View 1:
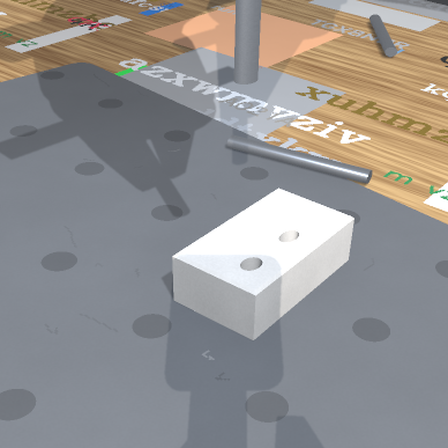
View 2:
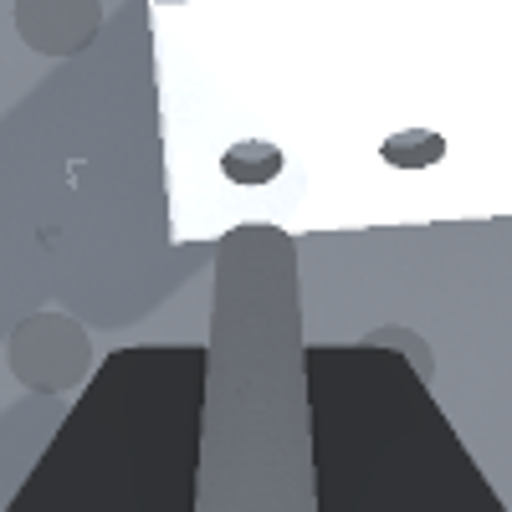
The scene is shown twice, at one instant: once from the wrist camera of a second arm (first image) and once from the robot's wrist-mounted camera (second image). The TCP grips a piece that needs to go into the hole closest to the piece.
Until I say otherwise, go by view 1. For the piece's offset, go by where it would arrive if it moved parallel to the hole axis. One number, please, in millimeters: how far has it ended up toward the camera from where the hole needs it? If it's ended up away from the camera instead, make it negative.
-3.9 mm
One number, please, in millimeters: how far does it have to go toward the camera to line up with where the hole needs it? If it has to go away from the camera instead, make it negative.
+3.9 mm
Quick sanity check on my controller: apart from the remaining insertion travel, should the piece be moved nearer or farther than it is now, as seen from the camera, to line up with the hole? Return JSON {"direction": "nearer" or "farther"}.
{"direction": "nearer"}
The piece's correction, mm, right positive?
3.8 mm
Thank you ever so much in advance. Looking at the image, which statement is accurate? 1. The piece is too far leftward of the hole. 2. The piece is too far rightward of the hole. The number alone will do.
1
